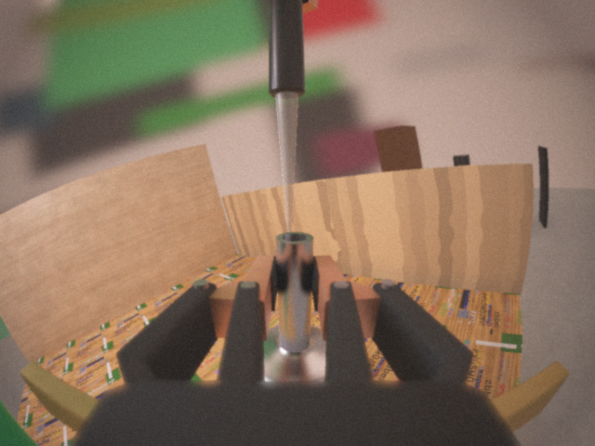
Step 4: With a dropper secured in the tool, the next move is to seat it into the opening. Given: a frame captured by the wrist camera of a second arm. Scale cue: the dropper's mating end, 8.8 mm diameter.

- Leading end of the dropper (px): (289, 231)
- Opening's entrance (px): (294, 237)
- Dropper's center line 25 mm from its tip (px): (288, 168)
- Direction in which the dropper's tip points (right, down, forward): [0.02, 0.97, 0.25]
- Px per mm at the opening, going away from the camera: 0.8
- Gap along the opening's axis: 2 mm
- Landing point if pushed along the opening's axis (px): (289, 236)
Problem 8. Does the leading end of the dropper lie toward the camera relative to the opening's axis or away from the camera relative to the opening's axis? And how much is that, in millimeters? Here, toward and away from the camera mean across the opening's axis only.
Away, 2 mm
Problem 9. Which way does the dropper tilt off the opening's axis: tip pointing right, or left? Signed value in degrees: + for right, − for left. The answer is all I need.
1
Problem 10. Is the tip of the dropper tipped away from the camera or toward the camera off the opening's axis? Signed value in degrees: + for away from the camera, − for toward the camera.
-2
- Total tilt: 2°
